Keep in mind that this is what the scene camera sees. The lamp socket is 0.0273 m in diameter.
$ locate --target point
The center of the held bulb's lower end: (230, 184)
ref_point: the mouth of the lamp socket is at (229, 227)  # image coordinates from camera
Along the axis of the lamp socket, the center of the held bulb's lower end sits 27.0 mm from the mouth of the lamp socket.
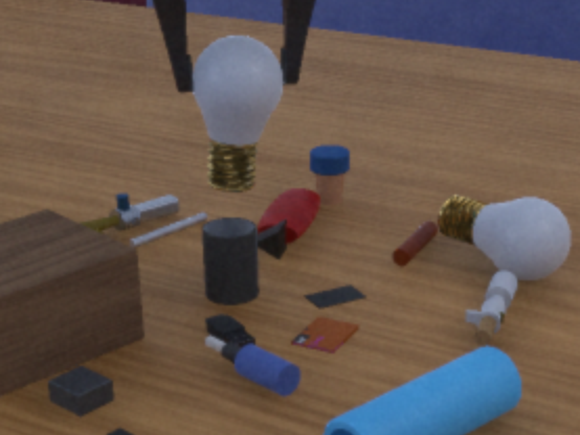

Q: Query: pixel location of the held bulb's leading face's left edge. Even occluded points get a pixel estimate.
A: (208, 183)
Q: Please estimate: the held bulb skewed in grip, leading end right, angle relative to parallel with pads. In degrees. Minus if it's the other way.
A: -6
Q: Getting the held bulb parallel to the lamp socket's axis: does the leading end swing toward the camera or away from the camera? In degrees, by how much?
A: Away, 2°
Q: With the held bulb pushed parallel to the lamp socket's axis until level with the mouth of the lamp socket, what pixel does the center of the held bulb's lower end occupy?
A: (232, 232)
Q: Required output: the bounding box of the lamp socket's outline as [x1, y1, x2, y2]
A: [204, 218, 254, 236]
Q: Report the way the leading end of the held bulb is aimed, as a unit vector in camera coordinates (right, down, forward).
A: [-0.09, 0.90, 0.43]
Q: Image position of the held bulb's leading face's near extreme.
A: (231, 192)
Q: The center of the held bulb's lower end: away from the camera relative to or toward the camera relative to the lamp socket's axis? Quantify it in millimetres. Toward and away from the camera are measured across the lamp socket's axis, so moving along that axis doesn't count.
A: Unclear from this view: somewhere between 10 mm toward and 3 mm away. I'd look again from closer, or from another side.
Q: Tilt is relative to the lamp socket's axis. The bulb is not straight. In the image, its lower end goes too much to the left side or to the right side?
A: left
